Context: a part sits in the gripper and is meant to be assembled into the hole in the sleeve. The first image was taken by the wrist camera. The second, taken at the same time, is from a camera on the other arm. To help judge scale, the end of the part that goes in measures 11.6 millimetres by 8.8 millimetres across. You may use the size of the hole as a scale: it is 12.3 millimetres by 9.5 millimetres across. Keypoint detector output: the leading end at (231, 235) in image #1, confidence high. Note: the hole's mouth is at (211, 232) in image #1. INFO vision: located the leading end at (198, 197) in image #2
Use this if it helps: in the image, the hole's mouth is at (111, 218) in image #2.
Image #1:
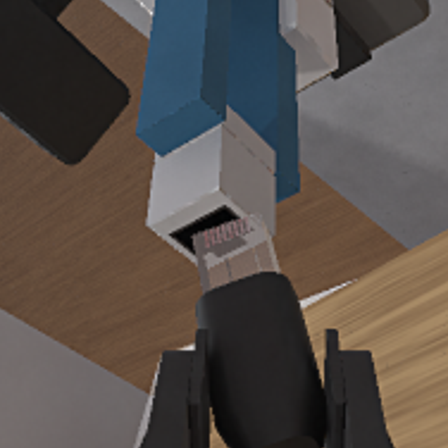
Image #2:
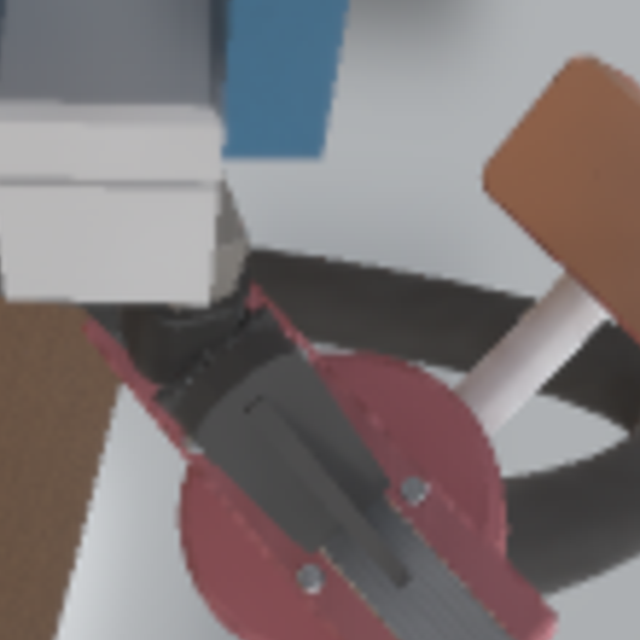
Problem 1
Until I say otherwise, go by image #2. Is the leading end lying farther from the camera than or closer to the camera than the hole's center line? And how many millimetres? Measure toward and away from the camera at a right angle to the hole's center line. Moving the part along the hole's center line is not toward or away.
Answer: Farther, 12 mm

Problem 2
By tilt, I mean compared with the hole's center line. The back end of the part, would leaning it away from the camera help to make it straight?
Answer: No

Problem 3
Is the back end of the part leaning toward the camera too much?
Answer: No

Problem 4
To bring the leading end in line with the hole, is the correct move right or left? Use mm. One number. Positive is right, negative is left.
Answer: -8

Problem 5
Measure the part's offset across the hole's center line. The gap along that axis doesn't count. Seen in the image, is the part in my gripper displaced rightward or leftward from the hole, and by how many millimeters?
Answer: Rightward, 8 mm

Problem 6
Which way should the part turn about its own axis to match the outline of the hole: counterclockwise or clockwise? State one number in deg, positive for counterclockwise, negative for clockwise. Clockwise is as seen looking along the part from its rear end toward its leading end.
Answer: 19.7

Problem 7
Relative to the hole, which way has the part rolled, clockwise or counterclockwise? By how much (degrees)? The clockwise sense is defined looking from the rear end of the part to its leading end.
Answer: Clockwise, 19.7 degrees
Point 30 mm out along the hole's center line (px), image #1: (203, 371)
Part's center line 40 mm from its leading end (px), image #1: (279, 444)
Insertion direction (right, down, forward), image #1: [0.00, -0.73, 0.69]
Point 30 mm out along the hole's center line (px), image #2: (115, 385)
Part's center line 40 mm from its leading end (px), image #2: (168, 332)
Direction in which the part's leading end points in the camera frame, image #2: [0.04, -0.52, -0.86]
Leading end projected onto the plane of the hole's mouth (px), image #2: (203, 116)
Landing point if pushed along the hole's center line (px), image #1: (233, 181)
